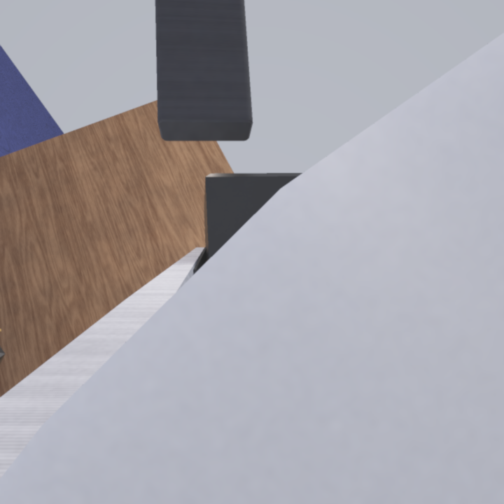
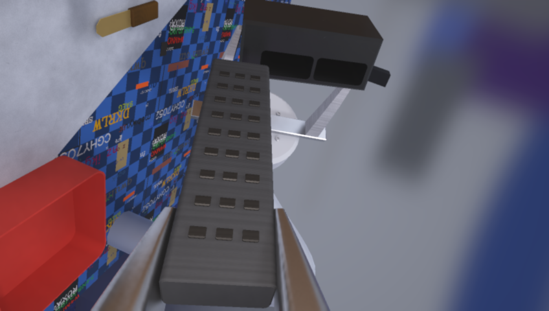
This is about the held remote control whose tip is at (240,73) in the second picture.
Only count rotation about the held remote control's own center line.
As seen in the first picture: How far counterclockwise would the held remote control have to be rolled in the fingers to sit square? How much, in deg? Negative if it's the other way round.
-6

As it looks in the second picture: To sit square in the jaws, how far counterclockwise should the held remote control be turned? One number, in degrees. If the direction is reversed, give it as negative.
6

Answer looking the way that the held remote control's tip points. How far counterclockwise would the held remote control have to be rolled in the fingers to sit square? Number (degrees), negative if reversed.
6
